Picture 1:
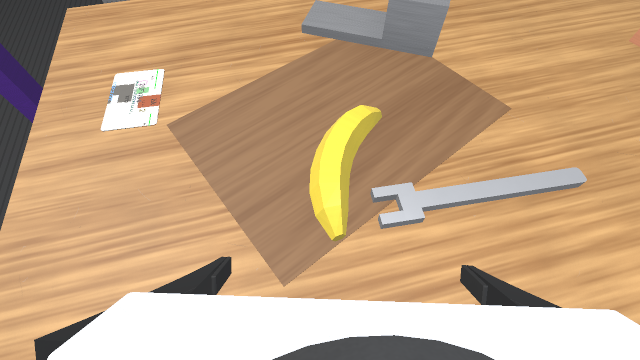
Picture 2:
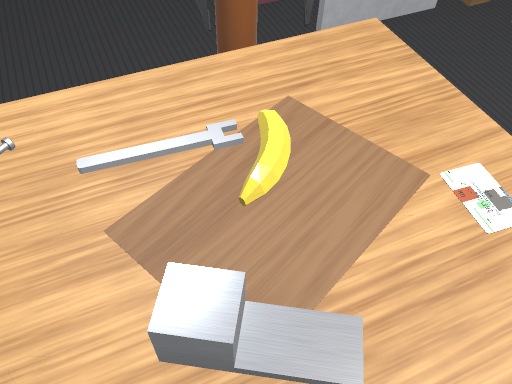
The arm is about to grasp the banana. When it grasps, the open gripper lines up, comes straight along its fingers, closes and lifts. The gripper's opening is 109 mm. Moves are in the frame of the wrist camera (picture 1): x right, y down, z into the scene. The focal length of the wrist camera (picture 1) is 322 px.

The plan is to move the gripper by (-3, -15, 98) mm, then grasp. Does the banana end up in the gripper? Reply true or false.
false

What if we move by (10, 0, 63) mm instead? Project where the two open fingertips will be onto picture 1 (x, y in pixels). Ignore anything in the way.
(272, 240) and (434, 245)

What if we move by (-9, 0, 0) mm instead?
(212, 264) and (440, 272)

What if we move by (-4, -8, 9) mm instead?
(228, 245) and (444, 252)

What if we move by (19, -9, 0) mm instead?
(271, 245) and (500, 252)
